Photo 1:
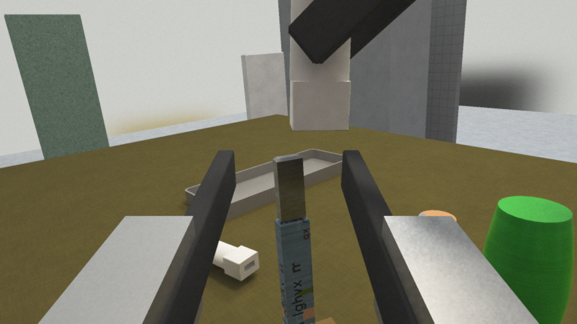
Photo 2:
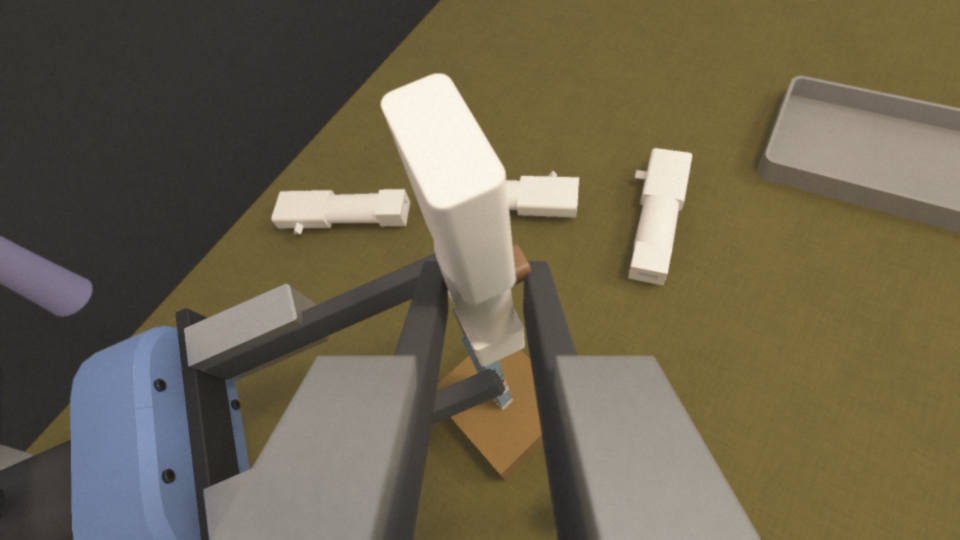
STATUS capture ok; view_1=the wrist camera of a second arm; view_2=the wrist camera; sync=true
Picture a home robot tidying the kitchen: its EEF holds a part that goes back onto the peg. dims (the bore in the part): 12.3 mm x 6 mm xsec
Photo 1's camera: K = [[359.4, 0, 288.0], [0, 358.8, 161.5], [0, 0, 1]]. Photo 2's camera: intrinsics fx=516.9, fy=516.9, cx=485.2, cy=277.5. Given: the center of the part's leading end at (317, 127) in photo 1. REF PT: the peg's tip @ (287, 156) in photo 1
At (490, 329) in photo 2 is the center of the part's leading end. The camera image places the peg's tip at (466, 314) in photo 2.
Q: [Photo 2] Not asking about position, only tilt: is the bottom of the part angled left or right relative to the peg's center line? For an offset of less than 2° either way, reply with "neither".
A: neither
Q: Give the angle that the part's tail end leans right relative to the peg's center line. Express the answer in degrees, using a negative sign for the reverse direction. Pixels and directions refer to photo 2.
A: +1
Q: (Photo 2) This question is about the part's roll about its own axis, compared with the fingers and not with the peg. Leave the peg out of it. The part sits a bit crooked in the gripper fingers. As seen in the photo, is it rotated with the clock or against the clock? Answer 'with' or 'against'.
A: against
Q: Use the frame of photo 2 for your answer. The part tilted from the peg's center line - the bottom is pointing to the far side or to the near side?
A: far side
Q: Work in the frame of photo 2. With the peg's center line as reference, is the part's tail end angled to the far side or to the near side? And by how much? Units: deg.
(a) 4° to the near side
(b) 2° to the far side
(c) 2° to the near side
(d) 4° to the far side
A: a
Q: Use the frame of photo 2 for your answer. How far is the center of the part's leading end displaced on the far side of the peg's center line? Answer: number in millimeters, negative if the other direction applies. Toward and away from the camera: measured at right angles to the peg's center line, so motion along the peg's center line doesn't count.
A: -13.6
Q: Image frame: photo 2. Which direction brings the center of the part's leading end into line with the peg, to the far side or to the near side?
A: far side
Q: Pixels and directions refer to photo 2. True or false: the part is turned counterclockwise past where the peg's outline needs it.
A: False
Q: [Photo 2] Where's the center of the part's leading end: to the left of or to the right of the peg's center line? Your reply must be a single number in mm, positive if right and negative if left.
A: +6.4
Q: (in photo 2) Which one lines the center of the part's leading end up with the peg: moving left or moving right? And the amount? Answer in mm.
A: left, 6.4 mm
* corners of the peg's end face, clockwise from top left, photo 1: (275, 156), (296, 153), (299, 155), (278, 158)
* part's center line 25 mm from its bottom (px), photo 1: (319, 66)
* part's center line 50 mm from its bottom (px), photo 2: (473, 266)
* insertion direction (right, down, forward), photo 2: [0.13, 0.47, 0.87]
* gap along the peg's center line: 10.3 mm
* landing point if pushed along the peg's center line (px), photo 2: (493, 339)
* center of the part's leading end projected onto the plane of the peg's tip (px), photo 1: (318, 150)
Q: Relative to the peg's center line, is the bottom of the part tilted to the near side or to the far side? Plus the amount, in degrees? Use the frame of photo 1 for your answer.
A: near side, 1°
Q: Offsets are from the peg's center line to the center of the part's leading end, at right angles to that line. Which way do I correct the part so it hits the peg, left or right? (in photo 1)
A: left
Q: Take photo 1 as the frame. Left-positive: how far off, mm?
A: -13.6 mm
